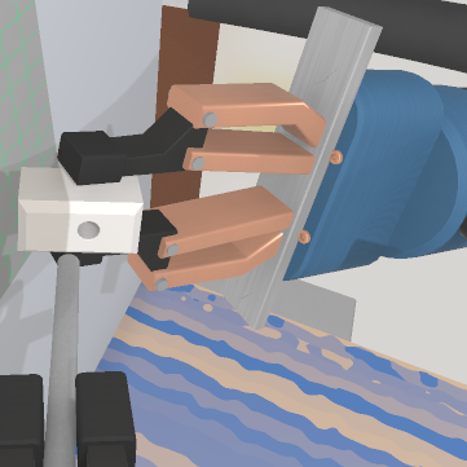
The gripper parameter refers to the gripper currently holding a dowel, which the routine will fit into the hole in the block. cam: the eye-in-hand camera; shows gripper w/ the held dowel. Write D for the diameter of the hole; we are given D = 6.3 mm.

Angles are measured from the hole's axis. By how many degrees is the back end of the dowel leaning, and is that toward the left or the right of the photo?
3°, toward the left.
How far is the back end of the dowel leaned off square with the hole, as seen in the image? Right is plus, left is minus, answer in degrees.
-3°
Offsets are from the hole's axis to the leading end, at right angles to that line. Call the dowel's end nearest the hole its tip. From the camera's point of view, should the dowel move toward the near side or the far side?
Toward the near side.
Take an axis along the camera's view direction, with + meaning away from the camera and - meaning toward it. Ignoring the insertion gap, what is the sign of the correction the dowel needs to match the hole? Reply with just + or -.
-
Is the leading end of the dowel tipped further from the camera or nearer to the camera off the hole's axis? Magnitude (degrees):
Further, 1°
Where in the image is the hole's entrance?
(88, 230)
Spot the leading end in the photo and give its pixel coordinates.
(68, 261)
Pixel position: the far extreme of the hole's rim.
(89, 239)
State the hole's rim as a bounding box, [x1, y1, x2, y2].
[77, 222, 99, 239]
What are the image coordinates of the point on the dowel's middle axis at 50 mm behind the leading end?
(60, 441)
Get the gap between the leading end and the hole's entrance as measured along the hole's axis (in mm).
11.5 mm
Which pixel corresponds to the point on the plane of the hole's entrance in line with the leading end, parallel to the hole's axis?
(67, 234)
